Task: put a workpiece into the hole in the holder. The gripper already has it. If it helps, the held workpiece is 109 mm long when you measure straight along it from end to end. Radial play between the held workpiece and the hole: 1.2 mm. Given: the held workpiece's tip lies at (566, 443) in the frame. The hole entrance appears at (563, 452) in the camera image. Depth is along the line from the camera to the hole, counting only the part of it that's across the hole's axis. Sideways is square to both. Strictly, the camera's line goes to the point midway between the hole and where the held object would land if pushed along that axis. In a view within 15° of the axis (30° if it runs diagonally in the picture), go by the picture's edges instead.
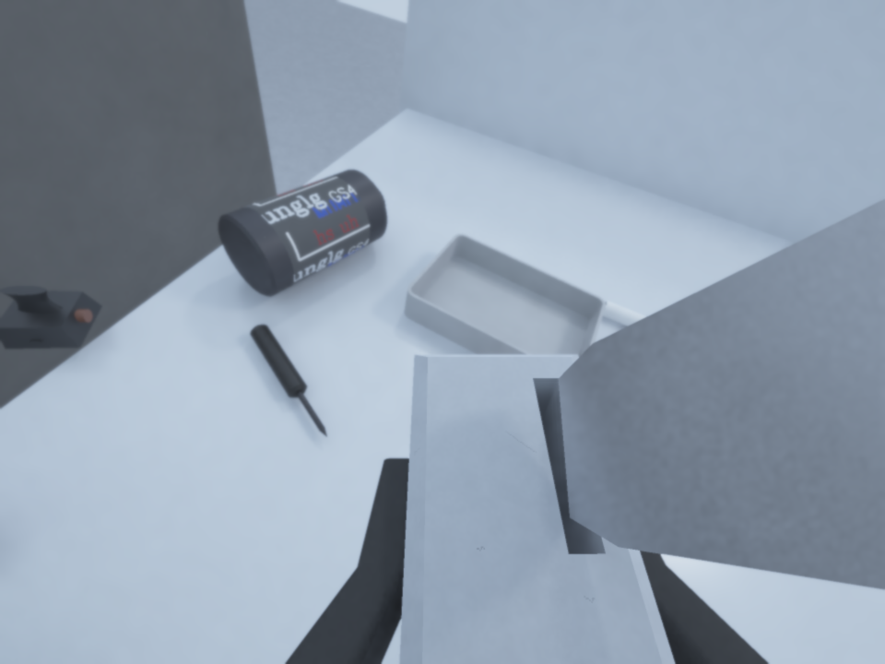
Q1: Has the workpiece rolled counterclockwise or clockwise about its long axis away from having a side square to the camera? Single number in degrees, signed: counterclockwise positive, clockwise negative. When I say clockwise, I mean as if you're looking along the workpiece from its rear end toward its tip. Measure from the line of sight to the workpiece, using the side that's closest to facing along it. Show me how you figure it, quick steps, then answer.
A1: Across its tip, its midline runs from (561, 379) to (573, 517)
Square to the camera, that would run from (549, 378) to (586, 516)
So it's rolled about 13° clockwise
=> -13
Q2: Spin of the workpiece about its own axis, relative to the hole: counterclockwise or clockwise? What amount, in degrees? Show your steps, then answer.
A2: Across its tip, its midline runs from (561, 379) to (573, 517)
Matched to the hole, that would run from (561, 379) to (573, 517)
So it's rolled about 0°
=> 0°
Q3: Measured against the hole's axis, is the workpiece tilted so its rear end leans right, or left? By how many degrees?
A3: Right, 27°
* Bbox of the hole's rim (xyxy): [532, 378, 605, 554]
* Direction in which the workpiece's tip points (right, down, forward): [-0.35, 0.37, 0.86]
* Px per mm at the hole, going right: 7.9
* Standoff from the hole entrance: 2.9 mm
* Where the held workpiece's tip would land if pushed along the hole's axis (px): (561, 452)
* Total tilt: 27°
